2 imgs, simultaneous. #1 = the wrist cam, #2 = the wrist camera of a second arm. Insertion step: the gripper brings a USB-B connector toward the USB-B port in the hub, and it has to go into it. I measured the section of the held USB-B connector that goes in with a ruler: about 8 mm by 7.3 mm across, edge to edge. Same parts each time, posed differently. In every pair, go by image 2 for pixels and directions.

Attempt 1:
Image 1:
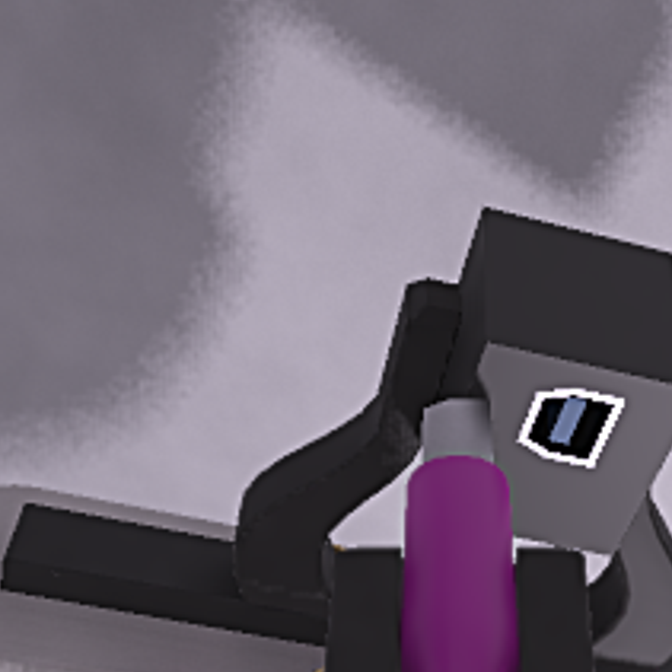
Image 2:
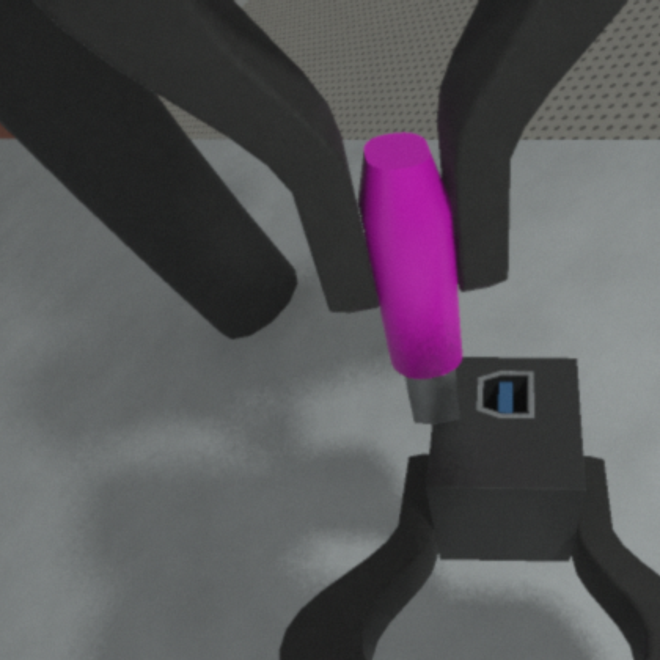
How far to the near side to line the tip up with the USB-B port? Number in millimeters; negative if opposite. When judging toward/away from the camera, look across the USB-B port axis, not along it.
-2.2
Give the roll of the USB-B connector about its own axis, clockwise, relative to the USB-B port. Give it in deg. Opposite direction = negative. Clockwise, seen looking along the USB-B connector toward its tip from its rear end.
-16
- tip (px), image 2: (433, 407)

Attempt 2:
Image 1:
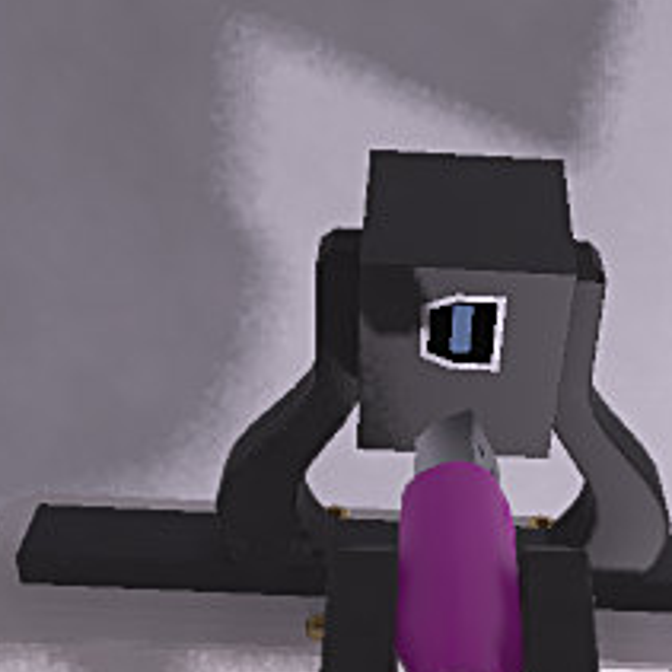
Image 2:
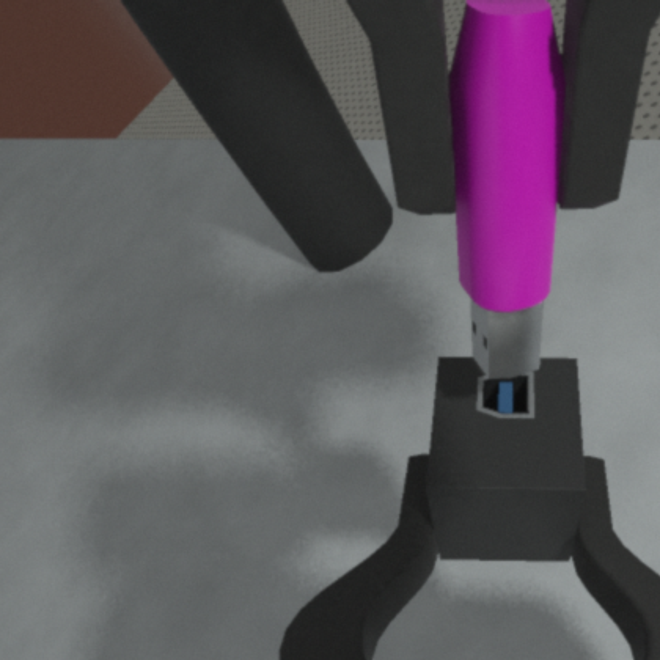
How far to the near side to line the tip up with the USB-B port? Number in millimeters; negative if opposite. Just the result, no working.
-5.6
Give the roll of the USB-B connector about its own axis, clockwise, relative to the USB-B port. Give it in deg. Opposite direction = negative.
-27
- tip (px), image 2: (503, 361)
